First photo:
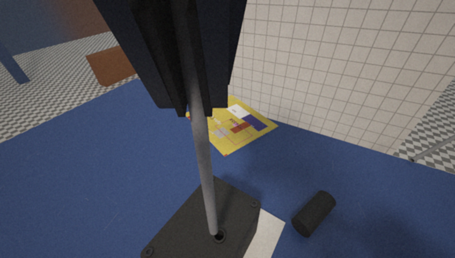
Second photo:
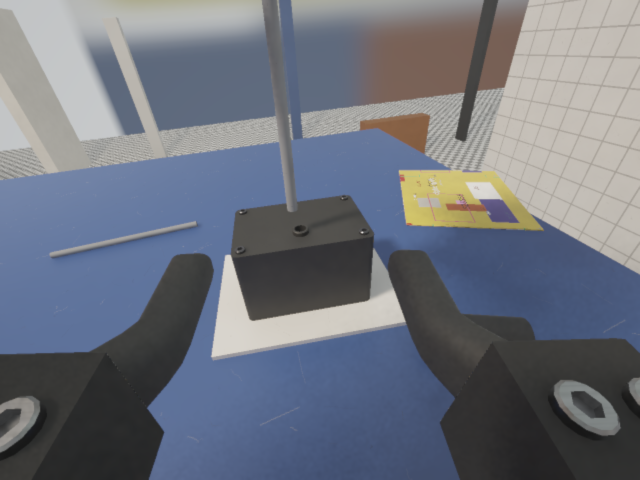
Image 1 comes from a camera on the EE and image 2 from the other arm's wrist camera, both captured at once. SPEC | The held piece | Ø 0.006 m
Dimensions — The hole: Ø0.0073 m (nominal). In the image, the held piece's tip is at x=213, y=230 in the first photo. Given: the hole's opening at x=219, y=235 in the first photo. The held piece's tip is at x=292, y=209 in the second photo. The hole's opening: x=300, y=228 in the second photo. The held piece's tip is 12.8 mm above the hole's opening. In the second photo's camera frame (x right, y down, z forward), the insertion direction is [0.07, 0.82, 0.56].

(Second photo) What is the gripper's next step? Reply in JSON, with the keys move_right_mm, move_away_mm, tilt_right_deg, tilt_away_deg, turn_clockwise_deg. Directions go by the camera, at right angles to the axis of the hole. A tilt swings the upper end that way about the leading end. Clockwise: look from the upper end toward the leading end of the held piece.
{"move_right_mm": 3.2, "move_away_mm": -1.3, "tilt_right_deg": -1, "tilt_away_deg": 1, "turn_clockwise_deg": 0}
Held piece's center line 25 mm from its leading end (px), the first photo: x=211, y=213
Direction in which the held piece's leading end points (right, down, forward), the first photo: [0.01, 0.76, 0.65]
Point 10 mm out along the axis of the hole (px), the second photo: x=298, y=213
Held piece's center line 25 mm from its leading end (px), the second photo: x=288, y=168
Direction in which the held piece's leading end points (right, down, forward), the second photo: [0.06, 0.81, 0.58]
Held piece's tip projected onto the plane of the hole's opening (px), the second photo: x=294, y=227
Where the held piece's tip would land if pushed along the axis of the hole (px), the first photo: x=215, y=237
